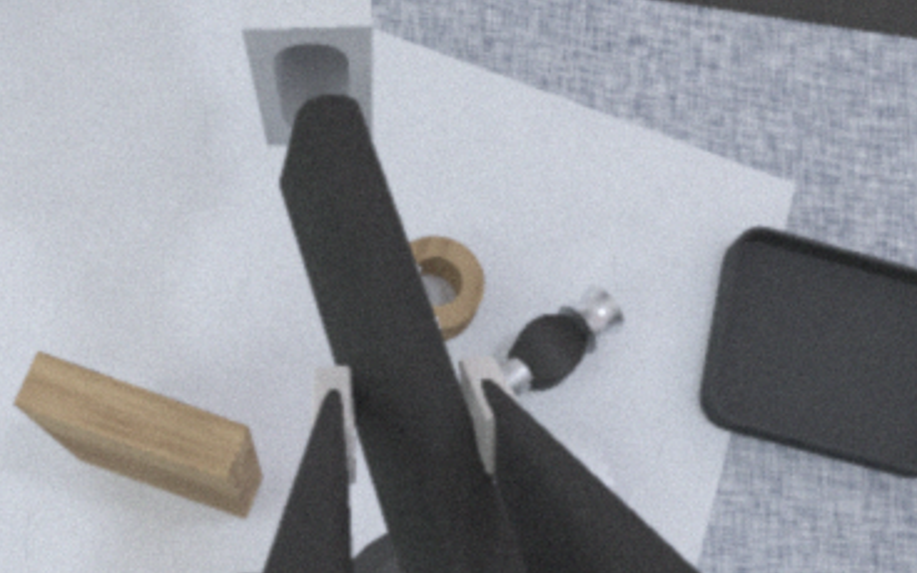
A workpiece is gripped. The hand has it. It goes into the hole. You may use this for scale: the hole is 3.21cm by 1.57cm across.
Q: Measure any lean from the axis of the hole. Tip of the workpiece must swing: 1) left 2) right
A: 2
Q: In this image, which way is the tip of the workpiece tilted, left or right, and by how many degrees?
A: Left, 13.2 degrees
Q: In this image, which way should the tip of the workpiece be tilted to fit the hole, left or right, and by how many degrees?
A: Right, 13.2 degrees
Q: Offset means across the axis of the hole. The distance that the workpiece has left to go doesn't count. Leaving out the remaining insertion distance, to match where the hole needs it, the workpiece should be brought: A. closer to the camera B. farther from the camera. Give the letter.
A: A
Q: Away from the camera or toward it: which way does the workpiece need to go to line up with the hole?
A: toward
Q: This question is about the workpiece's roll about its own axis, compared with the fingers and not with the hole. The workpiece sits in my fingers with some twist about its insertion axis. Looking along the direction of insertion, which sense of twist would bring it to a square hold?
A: Counterclockwise
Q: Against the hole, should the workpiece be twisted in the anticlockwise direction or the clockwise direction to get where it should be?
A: anticlockwise
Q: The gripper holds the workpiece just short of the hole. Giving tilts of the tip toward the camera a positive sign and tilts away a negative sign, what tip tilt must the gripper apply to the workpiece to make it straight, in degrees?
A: +10.2°
